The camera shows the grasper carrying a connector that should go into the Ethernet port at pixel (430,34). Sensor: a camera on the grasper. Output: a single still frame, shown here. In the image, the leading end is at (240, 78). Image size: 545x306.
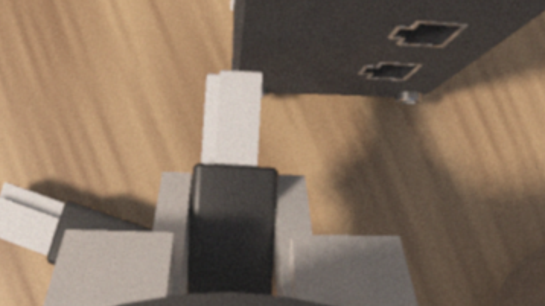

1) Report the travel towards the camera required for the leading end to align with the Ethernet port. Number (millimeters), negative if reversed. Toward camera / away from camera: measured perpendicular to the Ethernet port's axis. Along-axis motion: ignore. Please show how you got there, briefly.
Leading end at (240, 78), Ethernet port at (430, 34)
Gap along the axis ≈ 5.7 mm
Pushed straight in, it lands at (241, 45)
Its miss has a component of 11.3 px away from the camera
Scale that way ≈ 1.69 px/mm
Offset = 11.3 / 1.69 = 6.7 mm
=> 6.7
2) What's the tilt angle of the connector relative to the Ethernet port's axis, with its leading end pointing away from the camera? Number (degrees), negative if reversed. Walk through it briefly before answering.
If it were straight, the connector would be seen about 77° from end-on
It's seen about 78° from end-on
Its rear end leans 78 - 77 = 1° away from the camera, so its leading end points towards the camera
=> -1
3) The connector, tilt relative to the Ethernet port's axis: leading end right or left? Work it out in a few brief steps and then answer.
Leading end at (240, 78)
30 mm back along its center line: (230, 260)
If it were straight, that would be at (237, 260)
The difference has a component of 6.6 px left
At about 6.11 px/mm, that's 6.6 / 6.11 = 1.1 mm
Its rear end leans asin(1.1 / 30) = 2° that way, so its leading end points right
=> right
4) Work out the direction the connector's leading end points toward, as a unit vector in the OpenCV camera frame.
[0.05, -1.00, 0.07]
